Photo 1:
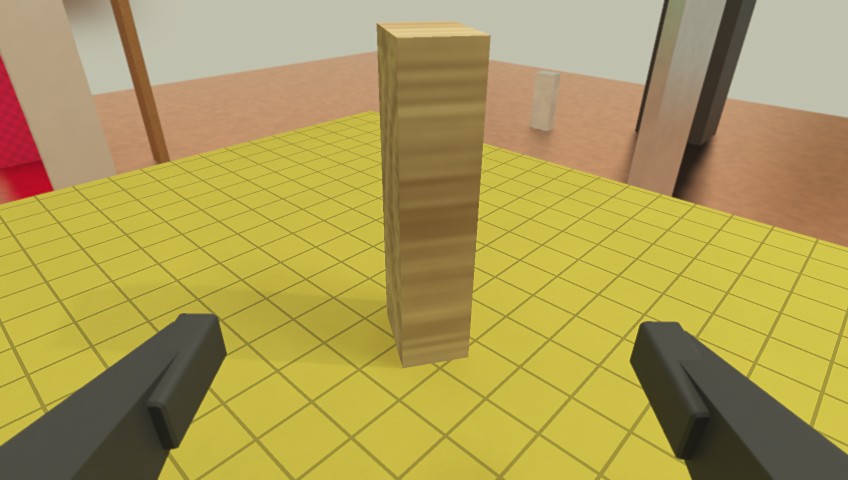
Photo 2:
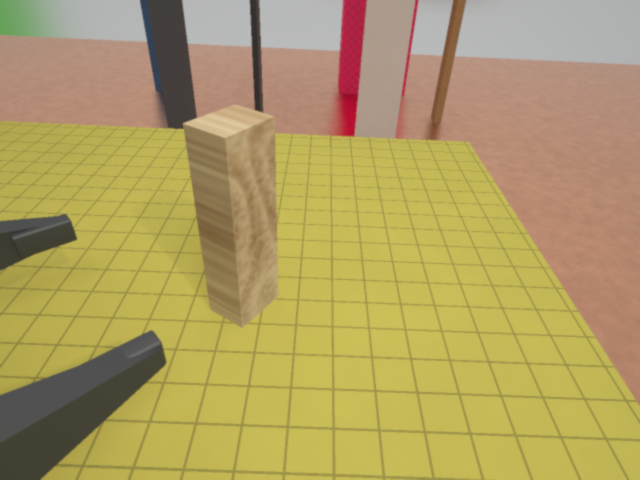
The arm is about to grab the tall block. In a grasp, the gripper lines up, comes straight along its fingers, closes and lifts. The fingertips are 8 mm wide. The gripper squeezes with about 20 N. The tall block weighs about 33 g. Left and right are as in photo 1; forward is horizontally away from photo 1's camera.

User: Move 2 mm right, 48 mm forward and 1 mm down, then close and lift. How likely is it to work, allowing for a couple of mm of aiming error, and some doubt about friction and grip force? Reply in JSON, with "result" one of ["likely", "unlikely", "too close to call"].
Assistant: {"result": "too close to call"}

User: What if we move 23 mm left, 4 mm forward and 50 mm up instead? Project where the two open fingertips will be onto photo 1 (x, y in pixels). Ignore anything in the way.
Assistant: [9, 52] and [537, 58]

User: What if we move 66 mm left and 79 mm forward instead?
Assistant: [105, 172] and [341, 176]
